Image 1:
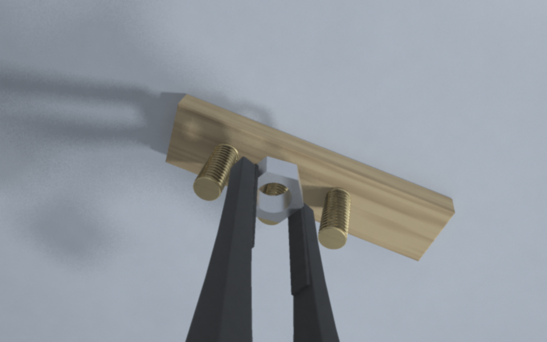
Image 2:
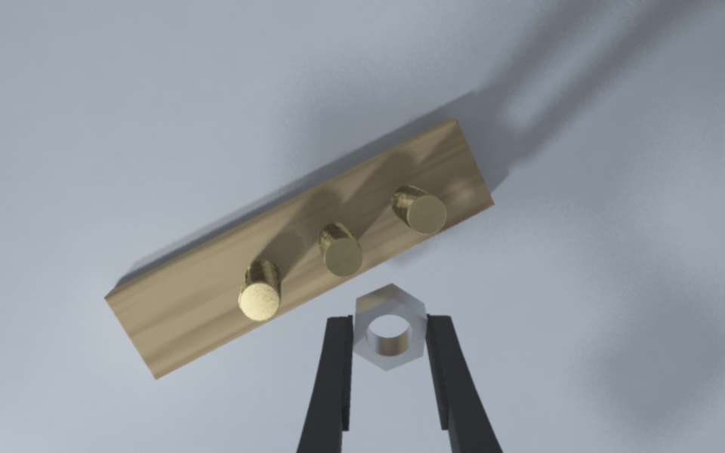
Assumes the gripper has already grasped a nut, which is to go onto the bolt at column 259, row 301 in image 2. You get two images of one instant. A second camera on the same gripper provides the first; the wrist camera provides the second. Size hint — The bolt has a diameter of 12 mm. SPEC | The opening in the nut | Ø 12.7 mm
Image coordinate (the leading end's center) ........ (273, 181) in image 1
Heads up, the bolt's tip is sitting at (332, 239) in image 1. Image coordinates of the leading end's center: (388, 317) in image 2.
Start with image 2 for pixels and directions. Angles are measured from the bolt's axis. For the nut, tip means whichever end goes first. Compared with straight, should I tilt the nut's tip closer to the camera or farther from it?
Farther from the camera.

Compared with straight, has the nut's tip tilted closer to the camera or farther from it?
Closer to the camera.

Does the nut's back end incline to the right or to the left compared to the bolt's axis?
left

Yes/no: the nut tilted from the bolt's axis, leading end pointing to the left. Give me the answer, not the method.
no

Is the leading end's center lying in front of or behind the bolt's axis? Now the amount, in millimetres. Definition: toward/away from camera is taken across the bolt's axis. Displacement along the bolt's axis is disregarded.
10.9 mm behind

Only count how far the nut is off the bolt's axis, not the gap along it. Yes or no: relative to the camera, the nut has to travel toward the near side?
Yes
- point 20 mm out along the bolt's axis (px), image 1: (326, 275)
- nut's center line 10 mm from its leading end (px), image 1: (273, 197)
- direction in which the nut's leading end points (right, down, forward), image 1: [0.00, -0.53, 0.85]
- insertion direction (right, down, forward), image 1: [0.20, -0.54, 0.82]
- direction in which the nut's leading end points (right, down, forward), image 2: [0.01, -0.33, 0.94]
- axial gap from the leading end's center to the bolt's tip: 5.7 mm
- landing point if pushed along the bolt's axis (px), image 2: (385, 311)
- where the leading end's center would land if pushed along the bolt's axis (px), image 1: (276, 173)

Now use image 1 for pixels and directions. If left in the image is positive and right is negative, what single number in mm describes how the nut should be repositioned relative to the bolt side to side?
-26.7 mm

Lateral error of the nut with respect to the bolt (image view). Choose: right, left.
Left
